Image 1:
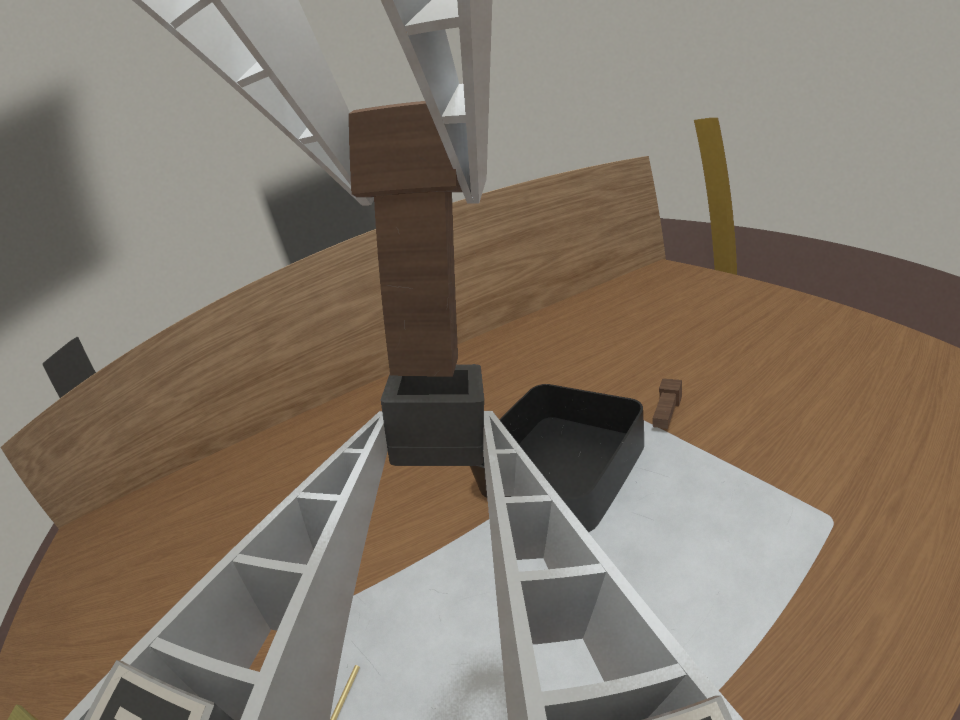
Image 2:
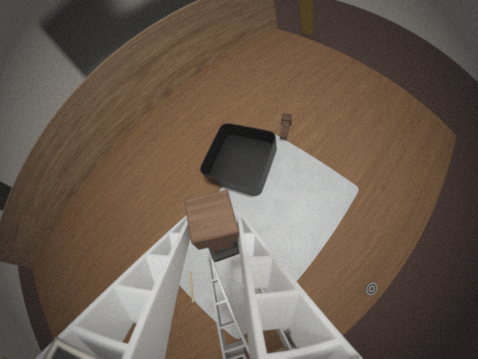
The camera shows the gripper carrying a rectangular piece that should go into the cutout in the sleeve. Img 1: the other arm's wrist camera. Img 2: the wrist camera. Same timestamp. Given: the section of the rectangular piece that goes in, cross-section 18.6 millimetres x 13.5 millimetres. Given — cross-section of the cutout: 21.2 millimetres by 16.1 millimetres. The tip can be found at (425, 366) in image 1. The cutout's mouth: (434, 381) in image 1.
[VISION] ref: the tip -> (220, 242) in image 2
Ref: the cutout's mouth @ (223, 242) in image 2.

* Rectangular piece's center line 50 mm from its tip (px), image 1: (414, 197)
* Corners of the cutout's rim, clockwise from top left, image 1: (403, 370), (467, 370), (468, 394), (396, 394)
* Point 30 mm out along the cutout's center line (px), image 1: (430, 287)
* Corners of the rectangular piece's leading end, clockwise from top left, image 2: (209, 237), (229, 233), (232, 247), (212, 252)
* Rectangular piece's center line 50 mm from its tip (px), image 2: (214, 227)
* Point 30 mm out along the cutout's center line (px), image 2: (222, 235)
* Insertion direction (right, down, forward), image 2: [-0.05, 0.49, 0.87]
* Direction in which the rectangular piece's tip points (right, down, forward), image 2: [-0.01, 0.51, 0.86]
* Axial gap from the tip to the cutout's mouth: 5 mm
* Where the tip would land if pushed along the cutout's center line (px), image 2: (221, 243)
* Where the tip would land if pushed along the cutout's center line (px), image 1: (426, 381)

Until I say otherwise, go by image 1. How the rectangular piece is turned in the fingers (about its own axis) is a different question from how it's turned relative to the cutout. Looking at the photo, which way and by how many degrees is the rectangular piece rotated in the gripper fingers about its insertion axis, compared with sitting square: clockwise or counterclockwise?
counterclockwise, 13°

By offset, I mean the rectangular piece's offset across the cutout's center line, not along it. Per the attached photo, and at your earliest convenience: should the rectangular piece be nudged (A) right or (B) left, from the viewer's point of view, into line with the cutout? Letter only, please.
A

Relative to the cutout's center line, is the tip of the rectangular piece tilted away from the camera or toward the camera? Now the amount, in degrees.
Toward, 2°

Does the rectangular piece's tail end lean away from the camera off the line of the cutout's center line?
Yes

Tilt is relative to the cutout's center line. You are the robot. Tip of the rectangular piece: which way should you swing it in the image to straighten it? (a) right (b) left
b

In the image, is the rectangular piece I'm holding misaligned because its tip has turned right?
Yes

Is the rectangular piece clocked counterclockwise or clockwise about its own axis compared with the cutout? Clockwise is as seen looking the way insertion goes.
Clockwise

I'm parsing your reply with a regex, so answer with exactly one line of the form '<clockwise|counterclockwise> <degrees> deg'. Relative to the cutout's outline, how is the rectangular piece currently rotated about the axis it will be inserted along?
clockwise 6 deg
